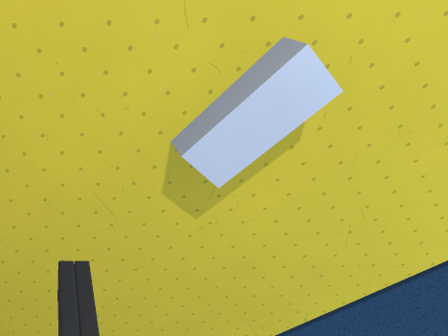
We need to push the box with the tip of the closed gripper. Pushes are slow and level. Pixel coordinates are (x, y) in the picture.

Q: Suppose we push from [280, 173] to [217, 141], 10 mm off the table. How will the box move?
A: It slides, and turns clockwise by about 35° (seen from above).

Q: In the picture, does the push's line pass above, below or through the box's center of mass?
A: Below it

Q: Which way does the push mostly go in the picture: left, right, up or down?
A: left
